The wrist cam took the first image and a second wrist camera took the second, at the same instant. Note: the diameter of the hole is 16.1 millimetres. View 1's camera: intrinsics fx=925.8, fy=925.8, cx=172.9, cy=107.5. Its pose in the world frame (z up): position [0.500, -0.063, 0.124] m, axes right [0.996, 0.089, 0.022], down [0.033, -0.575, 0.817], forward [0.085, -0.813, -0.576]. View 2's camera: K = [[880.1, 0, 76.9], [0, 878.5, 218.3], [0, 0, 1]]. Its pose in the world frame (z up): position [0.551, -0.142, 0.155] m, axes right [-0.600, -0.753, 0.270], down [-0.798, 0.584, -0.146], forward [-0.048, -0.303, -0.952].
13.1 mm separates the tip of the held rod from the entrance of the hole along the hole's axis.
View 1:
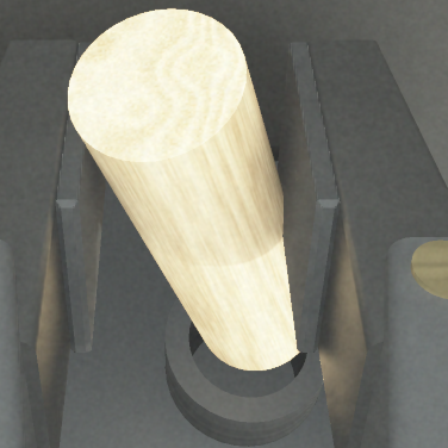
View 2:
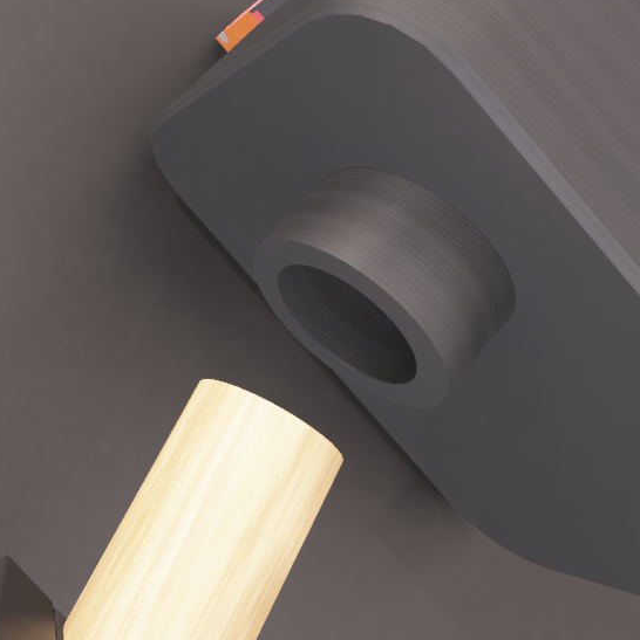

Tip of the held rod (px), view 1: [256, 312]
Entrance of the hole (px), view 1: [248, 337]
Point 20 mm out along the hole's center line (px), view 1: [259, 274]
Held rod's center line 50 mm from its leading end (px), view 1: [156, 83]
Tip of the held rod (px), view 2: [268, 421]
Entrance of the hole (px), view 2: [343, 325]
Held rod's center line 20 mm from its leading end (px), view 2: [162, 624]
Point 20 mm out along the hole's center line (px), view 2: [211, 474]
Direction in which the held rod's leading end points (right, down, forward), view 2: [0.52, -0.80, 0.29]
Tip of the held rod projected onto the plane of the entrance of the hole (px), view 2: [353, 324]
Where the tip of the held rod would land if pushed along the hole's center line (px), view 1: [249, 350]

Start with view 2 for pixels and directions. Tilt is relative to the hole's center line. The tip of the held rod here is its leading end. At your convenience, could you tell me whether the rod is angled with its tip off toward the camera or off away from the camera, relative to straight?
Toward

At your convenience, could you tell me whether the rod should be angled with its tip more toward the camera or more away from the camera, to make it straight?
Away

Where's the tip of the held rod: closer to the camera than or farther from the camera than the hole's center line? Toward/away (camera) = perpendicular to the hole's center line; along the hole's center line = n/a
Closer

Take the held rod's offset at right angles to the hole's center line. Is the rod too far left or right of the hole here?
right

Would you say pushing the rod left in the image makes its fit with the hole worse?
No

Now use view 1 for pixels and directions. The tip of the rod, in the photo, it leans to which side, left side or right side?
right

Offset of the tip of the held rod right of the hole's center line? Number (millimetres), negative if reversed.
0.4

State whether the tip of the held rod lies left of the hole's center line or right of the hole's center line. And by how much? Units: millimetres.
Right, 0.4 mm
